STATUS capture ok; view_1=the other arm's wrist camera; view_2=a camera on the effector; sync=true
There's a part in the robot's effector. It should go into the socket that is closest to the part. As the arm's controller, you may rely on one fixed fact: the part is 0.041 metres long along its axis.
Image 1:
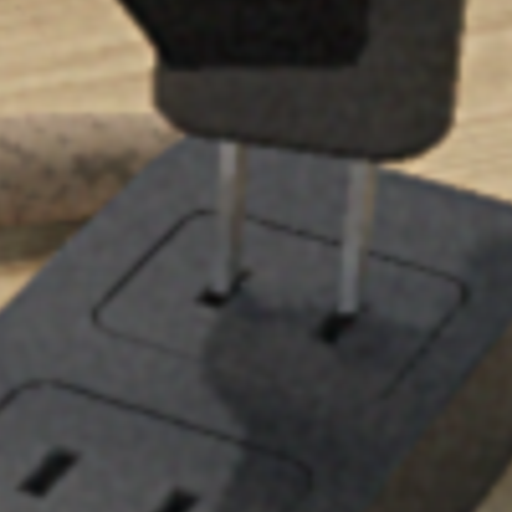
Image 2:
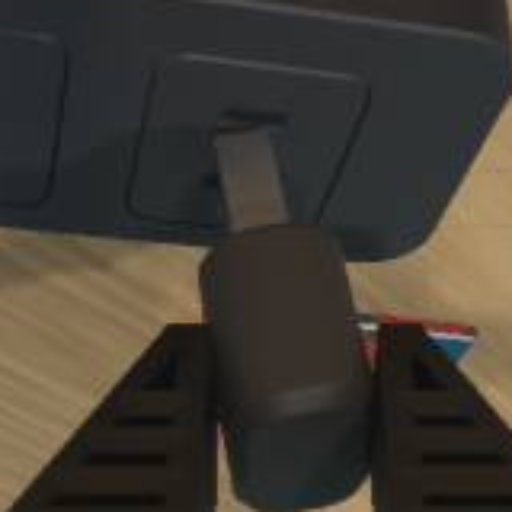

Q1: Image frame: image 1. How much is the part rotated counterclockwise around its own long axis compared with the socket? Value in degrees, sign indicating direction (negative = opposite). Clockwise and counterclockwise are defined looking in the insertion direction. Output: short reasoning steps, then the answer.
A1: Across its leading end, its midline runs from (219, 281) to (359, 303)
Matched to the socket, that would run from (225, 275) to (354, 309)
So it's rolled about 13° counterclockwise
Final answer: 13
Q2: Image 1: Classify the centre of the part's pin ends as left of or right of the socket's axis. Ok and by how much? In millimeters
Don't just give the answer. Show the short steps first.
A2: Leading end at (289, 292), socket at (280, 303)
Gap along the axis ≈ 1.6 mm
Pushed straight in, it lands at (288, 305)
Its miss has a component of 8.1 px right
Scale that way ≈ 10.12 px/mm
Offset = 8.1 / 10.12 = 0.8 mm
Final answer: right, 0.8 mm
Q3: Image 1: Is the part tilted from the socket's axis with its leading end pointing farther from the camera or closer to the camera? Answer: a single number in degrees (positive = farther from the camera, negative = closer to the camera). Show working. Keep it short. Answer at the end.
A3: If it were straight, the part would be seen about 56° from end-on
It's seen about 64° from end-on
Its back end leans 64 - 56 = 8° farther from the camera, so its leading end points closer to the camera
Final answer: -8
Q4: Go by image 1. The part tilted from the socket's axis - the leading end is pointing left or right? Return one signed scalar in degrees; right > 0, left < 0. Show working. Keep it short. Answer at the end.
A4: Leading end at (289, 292)
20 mm back along its center line: (303, 102)
If it were straight, that would be at (296, 115)
The difference has a component of 6.8 px right
At about 10.59 px/mm, that's 6.8 / 10.59 = 0.6 mm
Its back end leans asin(0.6 / 20) = 2° that way, so its leading end points left
Final answer: -2
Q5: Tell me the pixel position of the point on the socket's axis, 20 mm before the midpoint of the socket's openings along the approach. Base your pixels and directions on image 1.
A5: (287, 128)
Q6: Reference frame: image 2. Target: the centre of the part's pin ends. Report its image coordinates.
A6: (242, 168)
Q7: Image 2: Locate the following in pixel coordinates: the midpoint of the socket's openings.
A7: (242, 153)
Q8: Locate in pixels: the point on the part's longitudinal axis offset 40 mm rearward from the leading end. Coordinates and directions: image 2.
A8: (305, 460)
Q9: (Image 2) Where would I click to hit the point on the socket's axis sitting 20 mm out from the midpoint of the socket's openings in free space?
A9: (247, 292)
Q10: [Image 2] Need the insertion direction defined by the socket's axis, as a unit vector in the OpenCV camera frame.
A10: [-0.05, -0.89, 0.45]
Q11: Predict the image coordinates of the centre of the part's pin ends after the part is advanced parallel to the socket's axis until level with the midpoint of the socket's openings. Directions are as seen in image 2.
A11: (241, 157)
